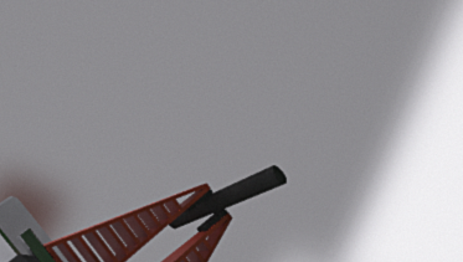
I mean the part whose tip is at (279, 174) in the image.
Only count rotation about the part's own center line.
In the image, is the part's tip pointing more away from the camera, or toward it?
toward
